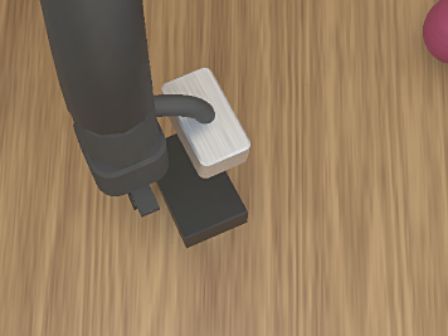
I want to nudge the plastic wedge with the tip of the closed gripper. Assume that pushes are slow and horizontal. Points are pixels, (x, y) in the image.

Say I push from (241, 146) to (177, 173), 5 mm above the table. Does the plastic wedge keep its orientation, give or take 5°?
No.
